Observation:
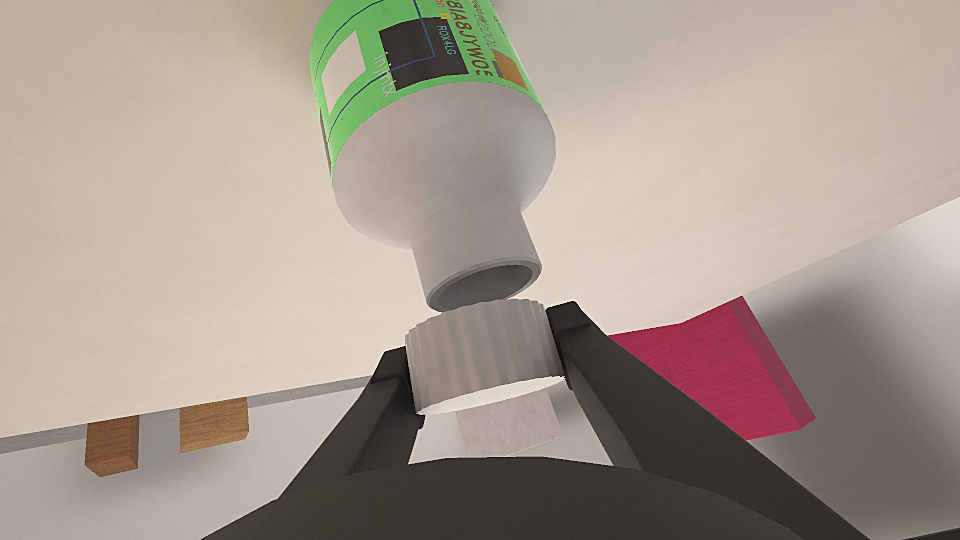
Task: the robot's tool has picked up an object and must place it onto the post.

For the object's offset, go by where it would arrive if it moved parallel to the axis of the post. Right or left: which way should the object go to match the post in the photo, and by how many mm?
Right, 6.0 mm
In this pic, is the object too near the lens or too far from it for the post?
Too far
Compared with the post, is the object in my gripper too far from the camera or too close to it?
It's too far from the camera.
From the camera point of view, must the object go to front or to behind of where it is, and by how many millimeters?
To front, 4.2 mm
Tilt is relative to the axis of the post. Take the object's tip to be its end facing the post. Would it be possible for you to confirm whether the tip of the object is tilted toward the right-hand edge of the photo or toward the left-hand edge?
It is tilted toward the right-hand edge.
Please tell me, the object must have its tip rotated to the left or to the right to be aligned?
To the left.
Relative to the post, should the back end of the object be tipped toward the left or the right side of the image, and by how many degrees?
Toward the right side, 4 degrees
